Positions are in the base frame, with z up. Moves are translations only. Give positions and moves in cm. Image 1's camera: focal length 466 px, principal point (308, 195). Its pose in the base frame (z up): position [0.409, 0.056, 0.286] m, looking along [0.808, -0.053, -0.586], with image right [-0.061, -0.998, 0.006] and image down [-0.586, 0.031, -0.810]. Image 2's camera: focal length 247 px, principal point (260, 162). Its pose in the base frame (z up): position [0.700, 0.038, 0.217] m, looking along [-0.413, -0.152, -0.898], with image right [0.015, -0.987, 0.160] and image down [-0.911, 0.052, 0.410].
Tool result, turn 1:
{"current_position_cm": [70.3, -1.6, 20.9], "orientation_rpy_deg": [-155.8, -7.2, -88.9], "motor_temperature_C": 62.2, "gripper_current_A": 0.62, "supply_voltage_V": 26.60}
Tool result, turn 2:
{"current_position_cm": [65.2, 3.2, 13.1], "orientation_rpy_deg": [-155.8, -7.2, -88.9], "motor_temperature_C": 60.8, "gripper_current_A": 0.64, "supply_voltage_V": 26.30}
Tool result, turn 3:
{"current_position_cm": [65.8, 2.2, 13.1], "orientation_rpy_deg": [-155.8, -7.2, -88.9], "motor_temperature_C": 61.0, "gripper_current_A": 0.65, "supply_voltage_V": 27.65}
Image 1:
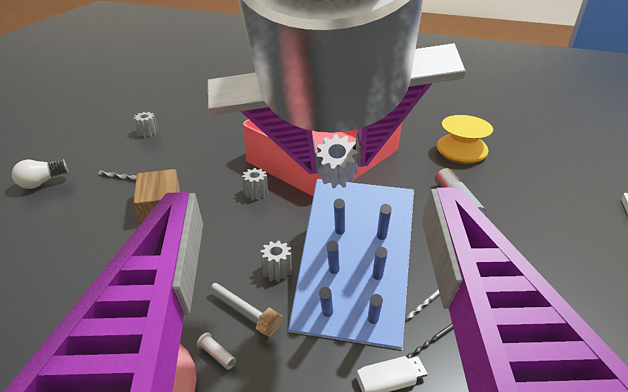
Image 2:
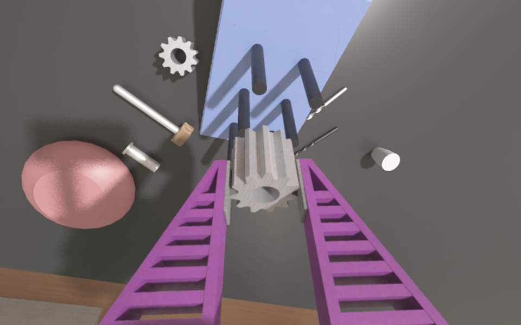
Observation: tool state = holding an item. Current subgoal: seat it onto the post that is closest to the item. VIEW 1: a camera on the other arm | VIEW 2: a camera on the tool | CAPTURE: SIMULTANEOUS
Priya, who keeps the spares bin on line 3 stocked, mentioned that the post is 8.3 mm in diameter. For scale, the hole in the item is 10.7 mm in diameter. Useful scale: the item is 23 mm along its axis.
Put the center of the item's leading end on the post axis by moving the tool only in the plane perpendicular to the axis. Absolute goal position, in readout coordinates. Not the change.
[65.8, 2.2, 13.1]
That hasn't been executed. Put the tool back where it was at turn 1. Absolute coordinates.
[70.3, -1.6, 20.9]
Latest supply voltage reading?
27.65 V
